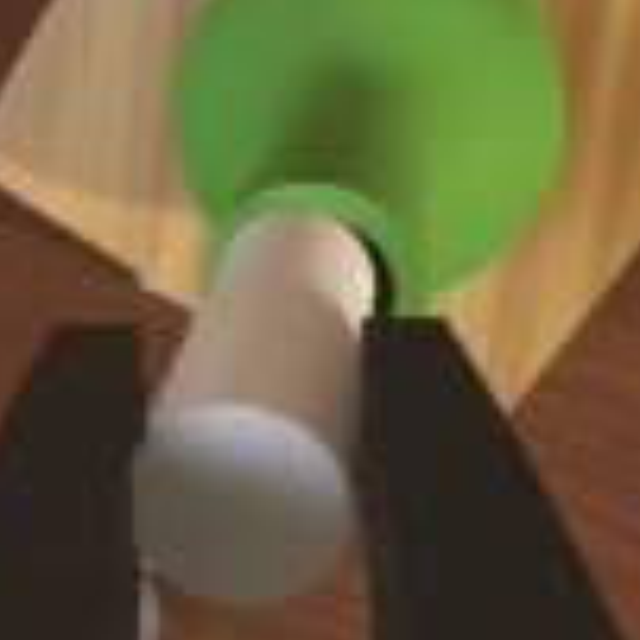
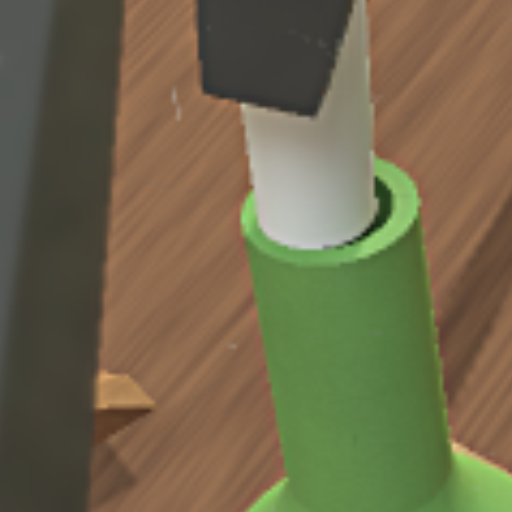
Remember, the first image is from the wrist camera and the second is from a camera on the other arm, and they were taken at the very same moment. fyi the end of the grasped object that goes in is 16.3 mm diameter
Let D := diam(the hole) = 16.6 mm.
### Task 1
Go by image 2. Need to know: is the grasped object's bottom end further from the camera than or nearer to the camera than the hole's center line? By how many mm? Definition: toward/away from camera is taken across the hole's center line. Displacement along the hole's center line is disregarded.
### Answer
1.0 mm nearer
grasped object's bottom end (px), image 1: (296, 280)
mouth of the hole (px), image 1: (312, 292)
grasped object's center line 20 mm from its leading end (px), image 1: (273, 368)
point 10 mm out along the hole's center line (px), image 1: (301, 329)
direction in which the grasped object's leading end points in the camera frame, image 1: [0.14, -0.51, 0.85]
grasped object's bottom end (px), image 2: (316, 211)
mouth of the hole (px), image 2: (330, 207)
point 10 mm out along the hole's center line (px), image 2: (320, 145)
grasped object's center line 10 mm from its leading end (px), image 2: (310, 148)
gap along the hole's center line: 0.5 mm
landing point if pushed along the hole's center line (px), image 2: (317, 214)
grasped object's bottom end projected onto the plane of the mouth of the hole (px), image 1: (297, 278)
